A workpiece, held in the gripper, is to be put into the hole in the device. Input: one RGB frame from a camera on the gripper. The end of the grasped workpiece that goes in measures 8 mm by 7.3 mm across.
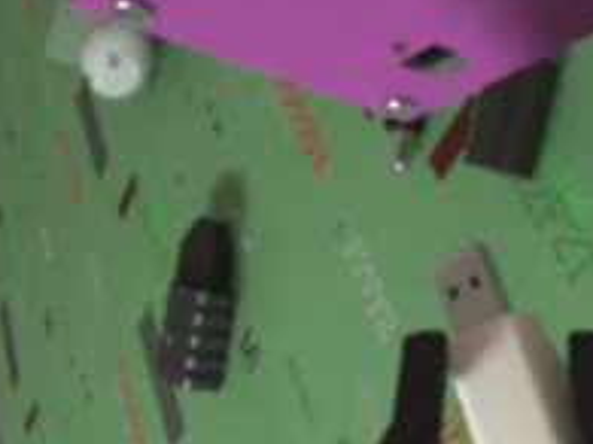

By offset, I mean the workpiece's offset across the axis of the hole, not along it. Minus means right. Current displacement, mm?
-4 mm
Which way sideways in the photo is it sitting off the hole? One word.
right
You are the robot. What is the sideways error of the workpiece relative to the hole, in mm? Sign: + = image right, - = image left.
+4 mm
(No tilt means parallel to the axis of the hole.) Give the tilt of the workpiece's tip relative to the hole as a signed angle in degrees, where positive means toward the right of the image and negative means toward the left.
-19°
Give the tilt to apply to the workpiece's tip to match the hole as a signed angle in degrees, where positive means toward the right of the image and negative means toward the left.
+19°
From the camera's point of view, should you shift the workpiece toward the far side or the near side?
The near side
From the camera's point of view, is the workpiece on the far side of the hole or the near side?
The far side
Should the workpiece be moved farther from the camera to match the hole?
No
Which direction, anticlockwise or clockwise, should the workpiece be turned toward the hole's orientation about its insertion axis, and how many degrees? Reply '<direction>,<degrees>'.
anticlockwise,21
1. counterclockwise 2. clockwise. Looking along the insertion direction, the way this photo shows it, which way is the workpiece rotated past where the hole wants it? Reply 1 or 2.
2
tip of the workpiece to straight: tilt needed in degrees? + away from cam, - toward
-8°
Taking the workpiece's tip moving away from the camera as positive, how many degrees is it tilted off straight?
8°
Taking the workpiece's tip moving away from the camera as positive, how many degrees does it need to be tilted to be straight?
-8°
